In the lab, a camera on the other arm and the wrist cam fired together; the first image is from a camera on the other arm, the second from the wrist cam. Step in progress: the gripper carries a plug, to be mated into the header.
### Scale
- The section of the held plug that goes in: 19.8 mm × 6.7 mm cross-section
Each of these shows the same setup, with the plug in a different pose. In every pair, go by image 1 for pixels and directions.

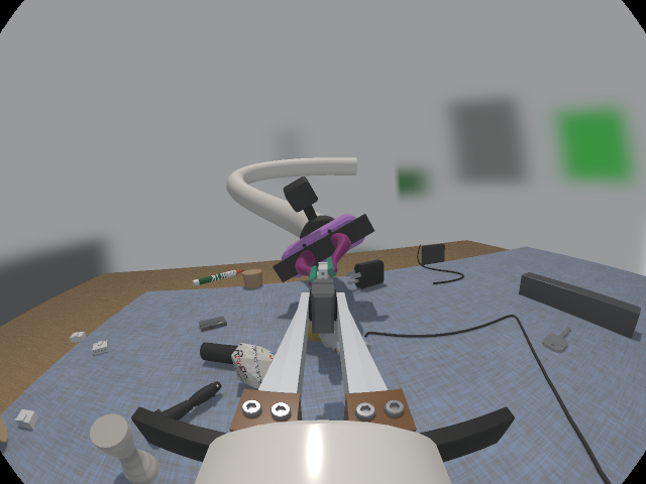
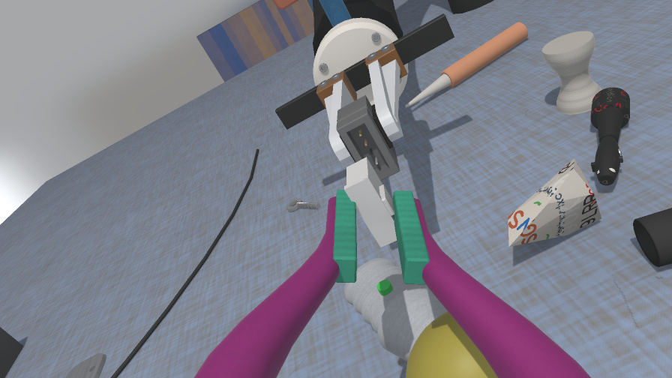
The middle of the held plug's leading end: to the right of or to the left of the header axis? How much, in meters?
0.000 m
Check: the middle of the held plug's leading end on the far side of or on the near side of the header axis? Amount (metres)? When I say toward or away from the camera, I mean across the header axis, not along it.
0.000 m
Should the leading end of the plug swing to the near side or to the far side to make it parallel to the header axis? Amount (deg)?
0°
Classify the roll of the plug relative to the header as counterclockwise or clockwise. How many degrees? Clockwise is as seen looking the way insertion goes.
0°
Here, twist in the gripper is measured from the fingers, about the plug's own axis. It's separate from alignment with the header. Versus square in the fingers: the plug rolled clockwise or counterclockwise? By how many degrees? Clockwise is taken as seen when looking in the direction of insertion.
Counterclockwise, 30°
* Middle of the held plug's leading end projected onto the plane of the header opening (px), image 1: (323, 297)

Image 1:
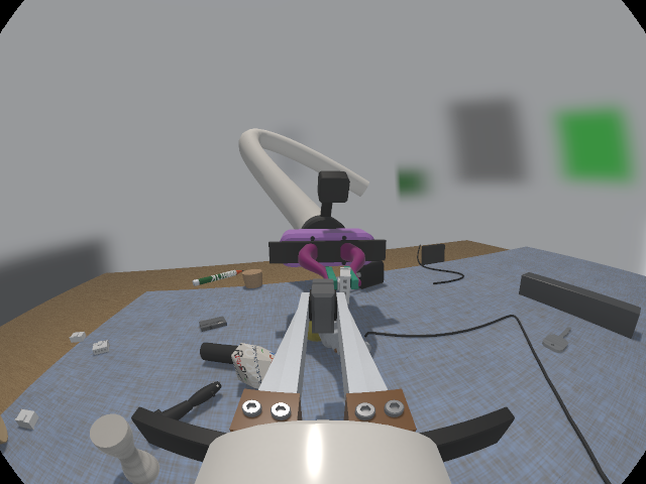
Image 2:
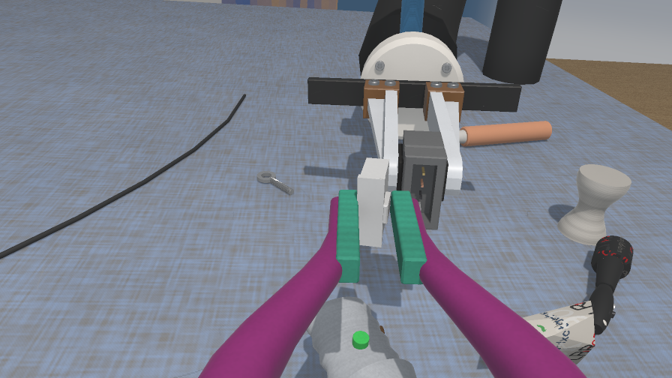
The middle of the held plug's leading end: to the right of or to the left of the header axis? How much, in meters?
Right, 0.014 m
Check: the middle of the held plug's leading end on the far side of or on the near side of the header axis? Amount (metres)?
Near side, 0.002 m
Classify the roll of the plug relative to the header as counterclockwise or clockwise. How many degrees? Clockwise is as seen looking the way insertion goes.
Counterclockwise, 1°
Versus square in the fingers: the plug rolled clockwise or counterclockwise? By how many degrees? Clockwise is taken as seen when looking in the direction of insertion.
Counterclockwise, 1°
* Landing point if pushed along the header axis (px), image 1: (345, 292)

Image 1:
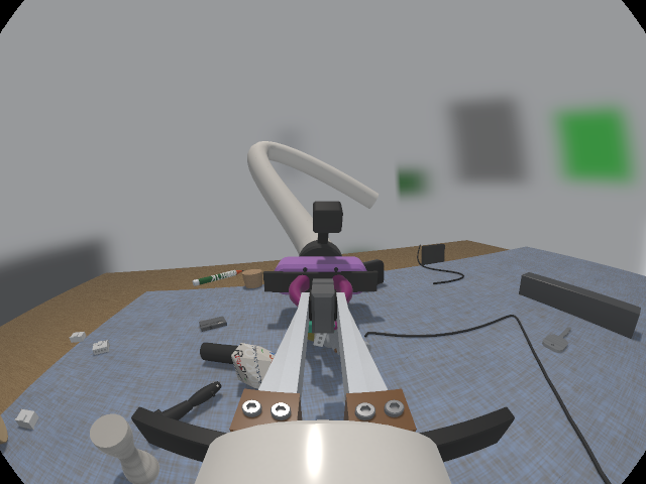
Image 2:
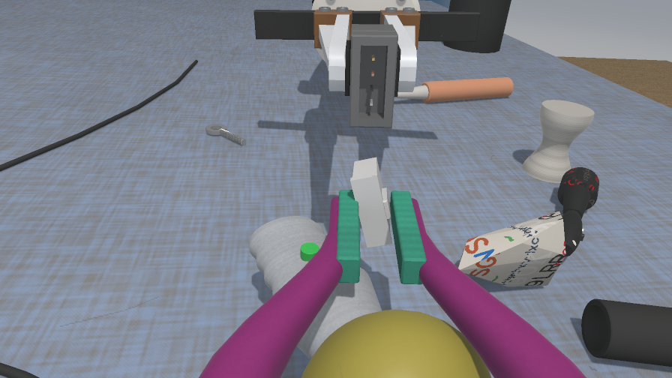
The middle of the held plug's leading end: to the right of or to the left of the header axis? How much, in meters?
Left, 0.001 m
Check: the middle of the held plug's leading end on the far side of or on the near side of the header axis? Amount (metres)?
Far side, 0.031 m
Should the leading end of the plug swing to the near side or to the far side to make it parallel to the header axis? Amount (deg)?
Near side, 2°
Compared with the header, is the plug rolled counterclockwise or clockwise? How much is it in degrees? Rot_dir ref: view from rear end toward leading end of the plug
Counterclockwise, 14°
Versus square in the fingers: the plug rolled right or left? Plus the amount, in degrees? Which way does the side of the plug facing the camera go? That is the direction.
Right, 14°
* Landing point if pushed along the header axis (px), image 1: (321, 337)

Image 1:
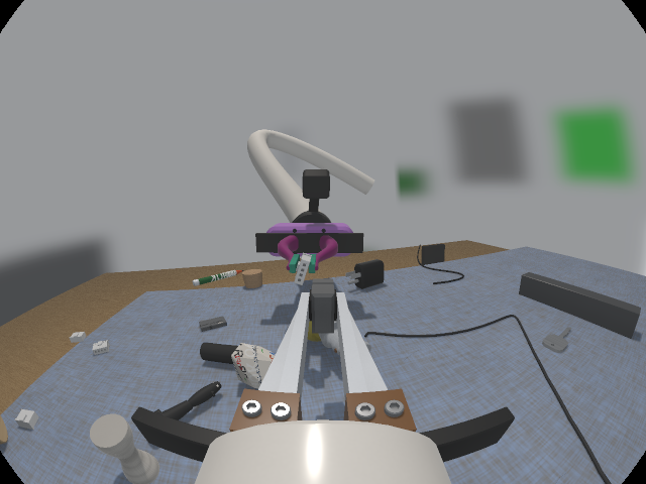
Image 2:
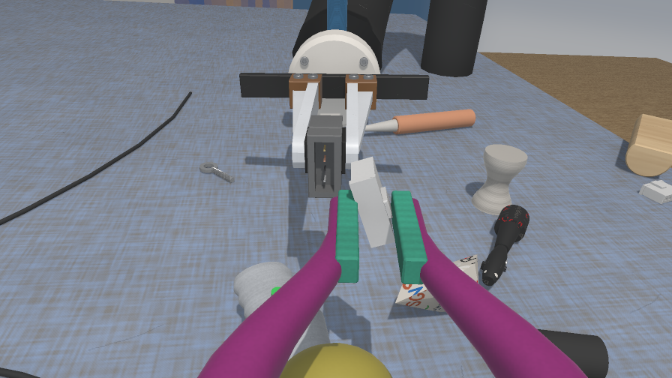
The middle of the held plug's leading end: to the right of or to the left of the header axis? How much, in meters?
Left, 0.016 m
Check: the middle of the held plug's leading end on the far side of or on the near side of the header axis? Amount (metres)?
Near side, 0.005 m
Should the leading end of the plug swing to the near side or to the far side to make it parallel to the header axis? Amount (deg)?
0°
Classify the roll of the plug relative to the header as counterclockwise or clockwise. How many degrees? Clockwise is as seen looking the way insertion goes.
Counterclockwise, 18°
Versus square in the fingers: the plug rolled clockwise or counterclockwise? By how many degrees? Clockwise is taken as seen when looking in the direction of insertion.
Counterclockwise, 18°
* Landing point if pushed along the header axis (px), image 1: (298, 287)
